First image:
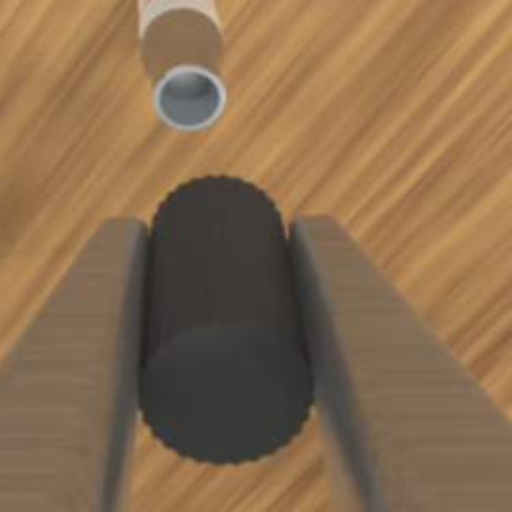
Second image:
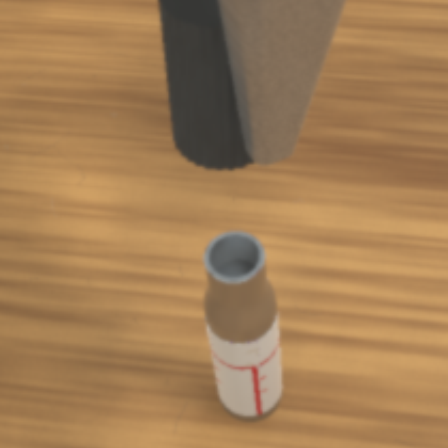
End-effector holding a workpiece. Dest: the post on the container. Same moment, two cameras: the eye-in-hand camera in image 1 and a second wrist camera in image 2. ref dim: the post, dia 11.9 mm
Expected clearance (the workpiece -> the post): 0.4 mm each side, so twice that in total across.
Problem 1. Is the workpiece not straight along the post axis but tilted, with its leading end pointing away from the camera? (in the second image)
No
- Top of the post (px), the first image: (189, 99)
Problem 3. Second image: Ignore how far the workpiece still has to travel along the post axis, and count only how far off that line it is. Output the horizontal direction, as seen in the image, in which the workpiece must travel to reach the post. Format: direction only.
left
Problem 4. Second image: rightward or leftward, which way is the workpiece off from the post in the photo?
rightward
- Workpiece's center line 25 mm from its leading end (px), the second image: (217, 8)
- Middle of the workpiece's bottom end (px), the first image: (217, 234)
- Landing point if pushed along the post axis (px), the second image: (238, 258)
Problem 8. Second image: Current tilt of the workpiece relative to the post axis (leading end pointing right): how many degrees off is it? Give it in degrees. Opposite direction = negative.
-3
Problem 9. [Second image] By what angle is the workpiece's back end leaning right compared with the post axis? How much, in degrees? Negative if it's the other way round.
3
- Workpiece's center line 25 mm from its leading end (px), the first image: (224, 372)
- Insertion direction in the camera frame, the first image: [-0.07, -0.41, 0.91]
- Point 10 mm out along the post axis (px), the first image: (193, 129)
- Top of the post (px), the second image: (234, 255)
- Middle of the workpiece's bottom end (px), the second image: (224, 133)
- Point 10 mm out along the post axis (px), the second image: (230, 226)
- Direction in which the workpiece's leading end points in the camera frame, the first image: [0.00, -0.34, 0.94]
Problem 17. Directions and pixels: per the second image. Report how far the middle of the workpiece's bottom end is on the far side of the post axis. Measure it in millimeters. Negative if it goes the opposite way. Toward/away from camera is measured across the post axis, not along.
-0.7
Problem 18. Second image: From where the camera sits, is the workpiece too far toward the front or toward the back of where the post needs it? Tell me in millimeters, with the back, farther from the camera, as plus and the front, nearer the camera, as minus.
-0.7 mm
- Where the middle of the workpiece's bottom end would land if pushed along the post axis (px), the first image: (195, 96)
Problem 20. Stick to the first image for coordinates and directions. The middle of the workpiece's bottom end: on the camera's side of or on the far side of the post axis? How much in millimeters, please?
Camera's side, 0.3 mm
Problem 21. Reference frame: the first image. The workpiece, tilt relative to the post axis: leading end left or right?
Right
